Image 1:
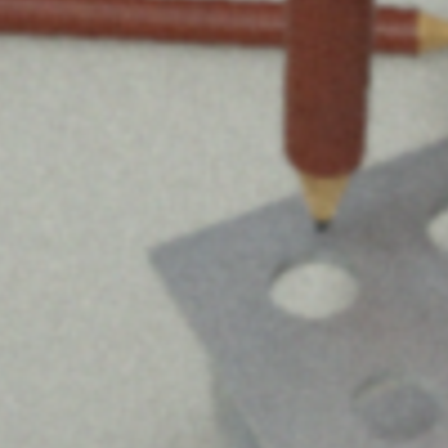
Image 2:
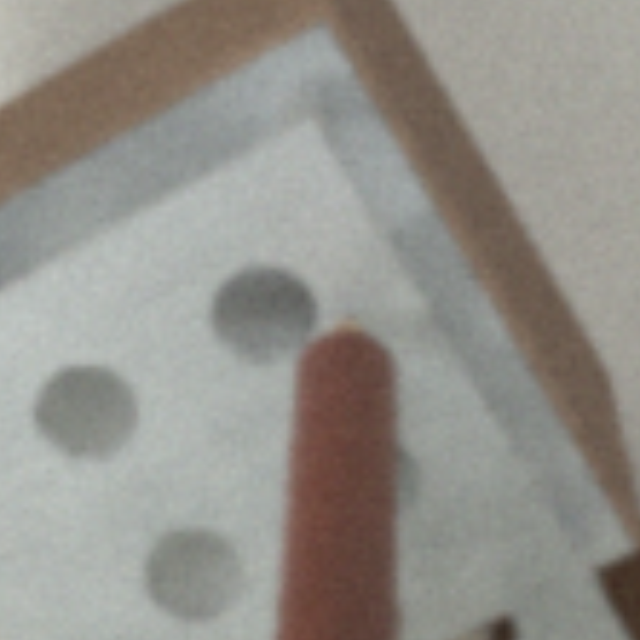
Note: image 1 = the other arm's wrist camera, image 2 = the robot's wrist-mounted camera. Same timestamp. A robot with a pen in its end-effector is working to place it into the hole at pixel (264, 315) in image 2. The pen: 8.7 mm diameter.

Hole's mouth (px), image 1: (314, 283)
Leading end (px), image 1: (321, 230)
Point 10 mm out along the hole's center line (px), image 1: (308, 215)
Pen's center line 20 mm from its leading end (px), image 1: (326, 88)
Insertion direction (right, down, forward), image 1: [-0.02, 0.55, 0.83]
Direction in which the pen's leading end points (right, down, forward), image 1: [-0.10, 0.55, 0.83]
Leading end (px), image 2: (348, 318)
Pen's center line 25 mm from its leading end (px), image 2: (343, 444)
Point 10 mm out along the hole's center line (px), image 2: (258, 353)
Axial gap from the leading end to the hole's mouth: 0.2 mm
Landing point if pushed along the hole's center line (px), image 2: (348, 318)
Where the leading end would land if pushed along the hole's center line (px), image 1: (321, 232)
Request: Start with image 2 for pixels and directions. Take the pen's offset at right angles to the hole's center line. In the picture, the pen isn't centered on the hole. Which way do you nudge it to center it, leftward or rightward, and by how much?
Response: Leftward, 7.4 mm
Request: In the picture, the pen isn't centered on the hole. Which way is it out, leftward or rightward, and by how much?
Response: Rightward, 7.4 mm
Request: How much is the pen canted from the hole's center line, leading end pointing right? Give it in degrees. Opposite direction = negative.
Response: -0.4
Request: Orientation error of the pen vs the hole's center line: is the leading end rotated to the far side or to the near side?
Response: Near side
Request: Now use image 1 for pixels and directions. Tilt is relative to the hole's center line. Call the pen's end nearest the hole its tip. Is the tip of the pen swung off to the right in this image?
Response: No.
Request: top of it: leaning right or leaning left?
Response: right
